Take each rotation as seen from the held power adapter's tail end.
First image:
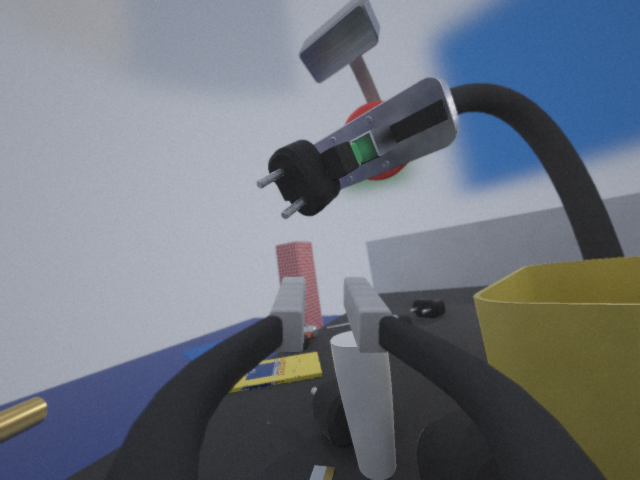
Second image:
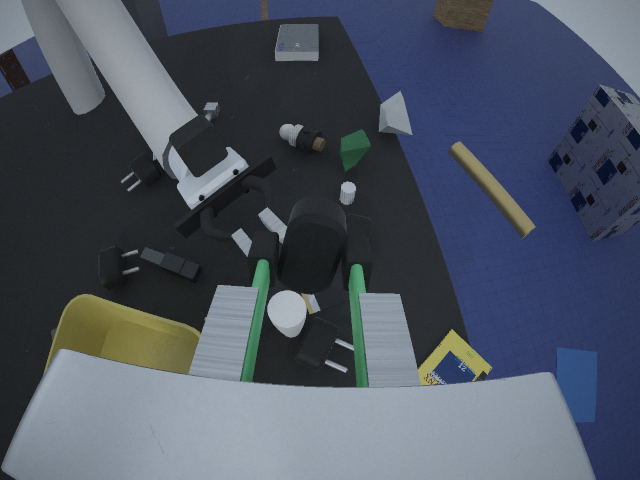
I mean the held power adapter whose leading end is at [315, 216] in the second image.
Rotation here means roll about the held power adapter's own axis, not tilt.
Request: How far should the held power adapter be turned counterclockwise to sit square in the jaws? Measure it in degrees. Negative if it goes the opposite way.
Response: 12.1
